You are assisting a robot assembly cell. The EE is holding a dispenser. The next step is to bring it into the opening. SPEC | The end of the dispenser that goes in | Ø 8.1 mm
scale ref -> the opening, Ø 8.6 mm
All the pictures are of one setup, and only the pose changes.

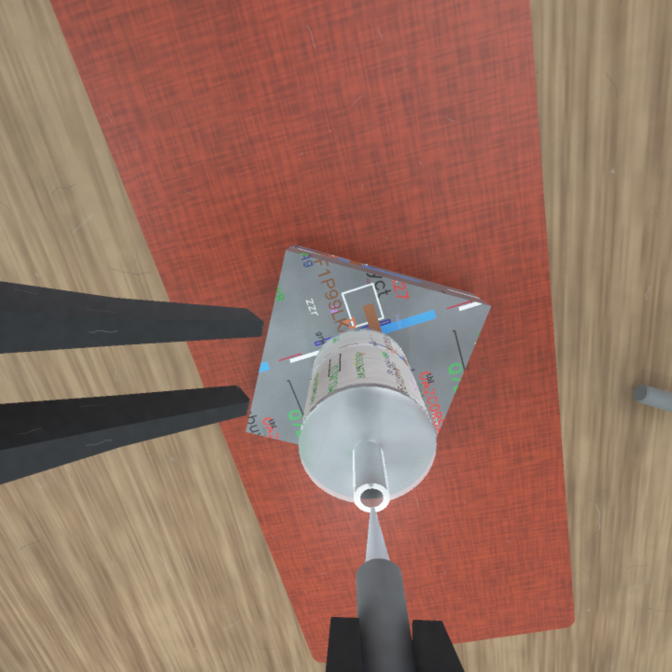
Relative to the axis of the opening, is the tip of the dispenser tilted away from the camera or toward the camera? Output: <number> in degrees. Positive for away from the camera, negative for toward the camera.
0
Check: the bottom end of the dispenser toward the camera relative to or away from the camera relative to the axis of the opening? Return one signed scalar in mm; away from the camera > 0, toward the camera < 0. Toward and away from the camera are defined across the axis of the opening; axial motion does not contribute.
0
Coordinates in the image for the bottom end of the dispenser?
(372, 508)
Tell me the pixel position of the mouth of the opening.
(371, 498)
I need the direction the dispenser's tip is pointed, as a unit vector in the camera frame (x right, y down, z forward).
[0.02, -0.33, 0.95]

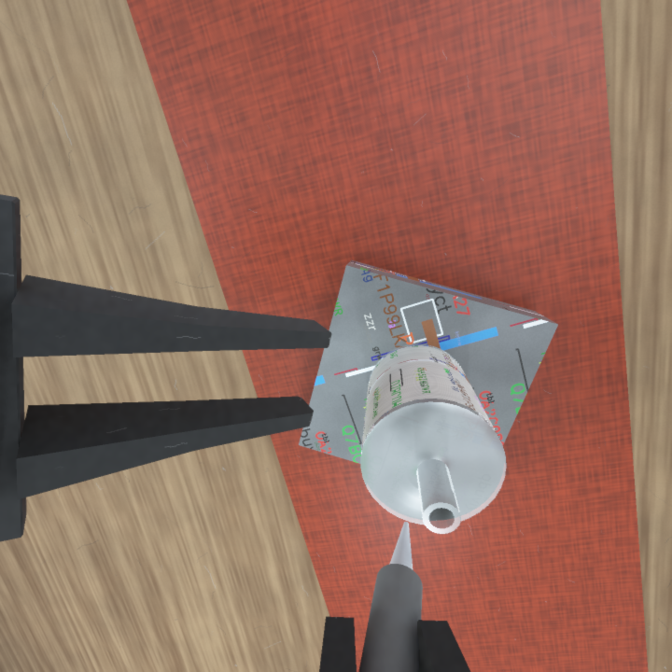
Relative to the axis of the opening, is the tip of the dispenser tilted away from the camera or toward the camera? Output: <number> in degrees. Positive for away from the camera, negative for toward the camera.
5
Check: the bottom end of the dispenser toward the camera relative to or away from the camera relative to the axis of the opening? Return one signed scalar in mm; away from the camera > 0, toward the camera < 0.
0
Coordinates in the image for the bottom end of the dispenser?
(406, 523)
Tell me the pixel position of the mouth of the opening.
(441, 518)
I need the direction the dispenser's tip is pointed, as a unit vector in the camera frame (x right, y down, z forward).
[0.25, -0.20, 0.95]

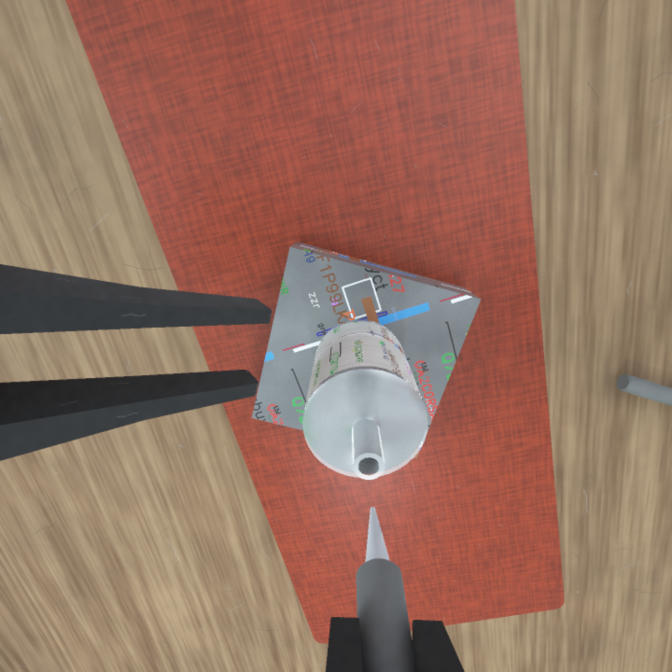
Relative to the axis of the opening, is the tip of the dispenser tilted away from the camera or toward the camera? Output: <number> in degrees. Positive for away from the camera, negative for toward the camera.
0
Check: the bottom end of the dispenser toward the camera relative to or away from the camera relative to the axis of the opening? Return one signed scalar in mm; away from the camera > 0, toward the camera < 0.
0
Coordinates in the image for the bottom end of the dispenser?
(372, 508)
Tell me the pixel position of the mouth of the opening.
(368, 466)
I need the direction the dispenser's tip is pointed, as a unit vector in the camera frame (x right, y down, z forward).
[0.02, -0.33, 0.95]

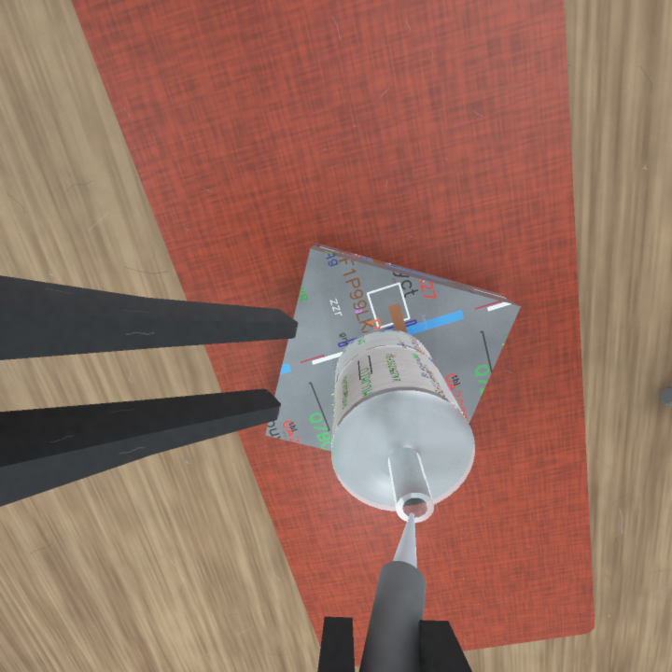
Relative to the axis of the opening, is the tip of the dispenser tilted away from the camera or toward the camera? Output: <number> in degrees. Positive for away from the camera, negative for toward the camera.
5
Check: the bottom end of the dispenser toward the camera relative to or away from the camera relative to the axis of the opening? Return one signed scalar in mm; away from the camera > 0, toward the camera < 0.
2
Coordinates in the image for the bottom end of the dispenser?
(412, 514)
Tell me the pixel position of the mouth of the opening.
(415, 507)
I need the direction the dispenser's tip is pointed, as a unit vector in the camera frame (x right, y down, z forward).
[0.29, -0.29, 0.91]

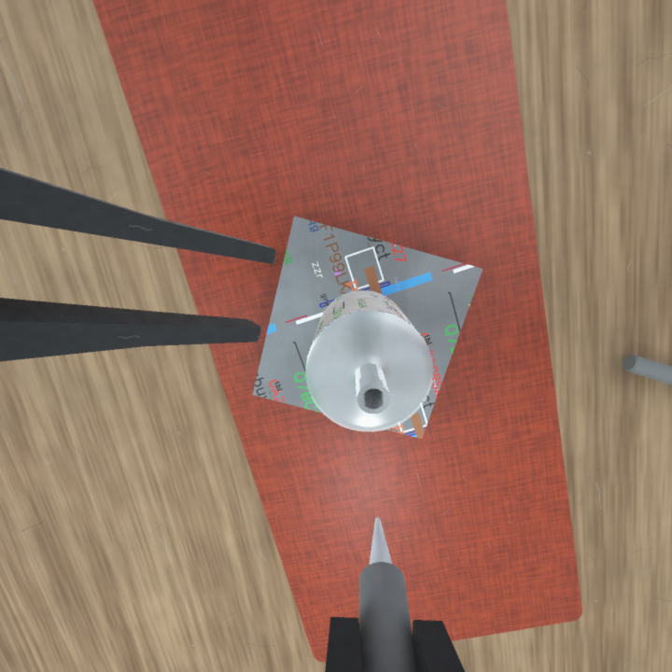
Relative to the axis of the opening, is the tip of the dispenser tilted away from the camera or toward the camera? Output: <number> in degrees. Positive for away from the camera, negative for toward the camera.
1
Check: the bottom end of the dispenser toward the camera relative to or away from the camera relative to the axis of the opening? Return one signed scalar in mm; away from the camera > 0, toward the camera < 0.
34
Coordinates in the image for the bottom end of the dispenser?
(377, 519)
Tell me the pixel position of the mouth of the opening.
(373, 398)
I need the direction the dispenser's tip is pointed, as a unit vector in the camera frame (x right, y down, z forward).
[0.06, -0.22, 0.97]

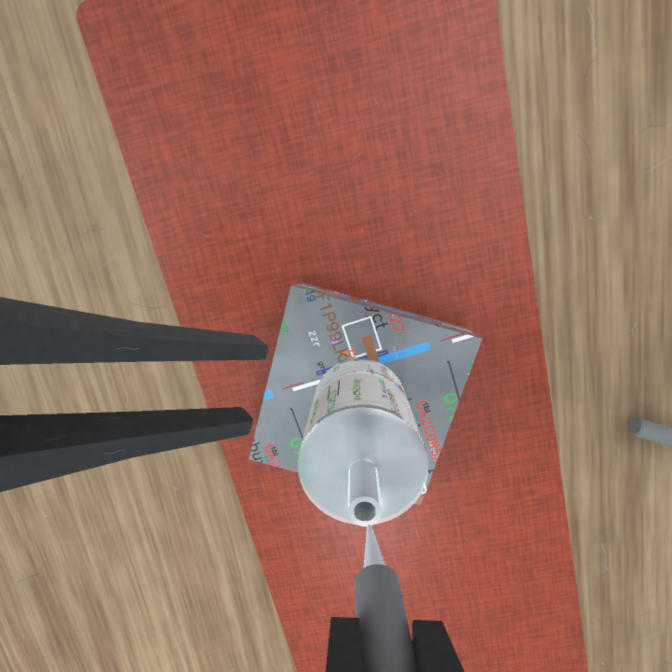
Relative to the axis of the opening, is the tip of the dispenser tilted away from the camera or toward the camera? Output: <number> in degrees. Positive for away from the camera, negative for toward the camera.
3
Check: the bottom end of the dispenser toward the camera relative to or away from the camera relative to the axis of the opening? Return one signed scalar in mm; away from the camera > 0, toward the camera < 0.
-2
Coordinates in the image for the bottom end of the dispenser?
(369, 526)
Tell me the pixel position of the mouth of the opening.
(364, 511)
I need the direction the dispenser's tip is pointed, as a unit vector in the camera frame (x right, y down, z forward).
[0.00, -0.16, 0.99]

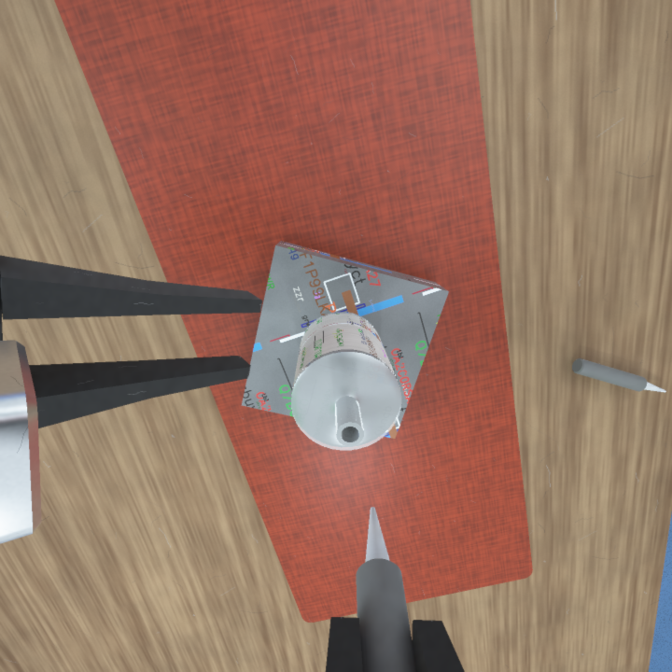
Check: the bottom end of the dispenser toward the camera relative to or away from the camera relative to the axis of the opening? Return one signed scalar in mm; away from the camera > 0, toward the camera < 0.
0
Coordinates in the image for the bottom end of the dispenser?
(372, 508)
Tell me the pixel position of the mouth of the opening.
(350, 434)
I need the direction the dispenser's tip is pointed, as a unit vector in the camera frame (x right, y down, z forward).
[0.02, -0.33, 0.95]

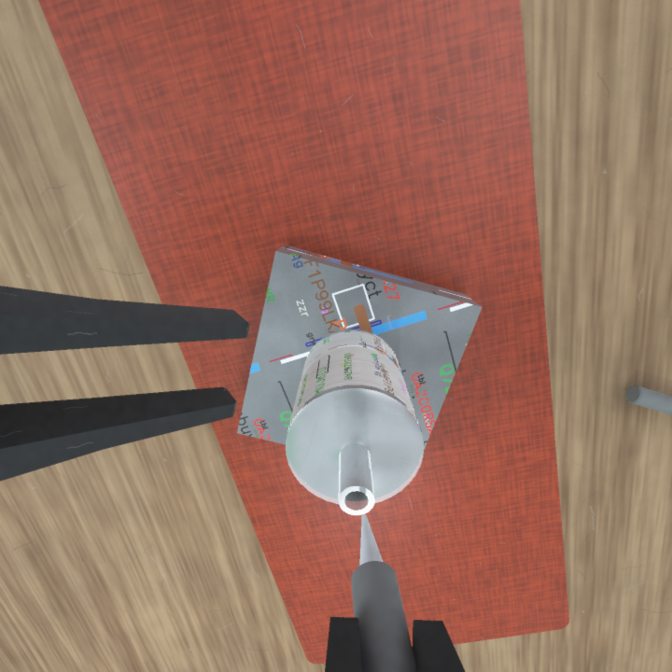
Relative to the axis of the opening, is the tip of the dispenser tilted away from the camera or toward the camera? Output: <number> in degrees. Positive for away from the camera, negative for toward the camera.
4
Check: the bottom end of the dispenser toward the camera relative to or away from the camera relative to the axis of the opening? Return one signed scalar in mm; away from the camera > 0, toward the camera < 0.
3
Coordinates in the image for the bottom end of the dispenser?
(364, 516)
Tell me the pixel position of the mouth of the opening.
(356, 500)
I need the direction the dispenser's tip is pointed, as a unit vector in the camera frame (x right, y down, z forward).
[-0.04, -0.25, 0.97]
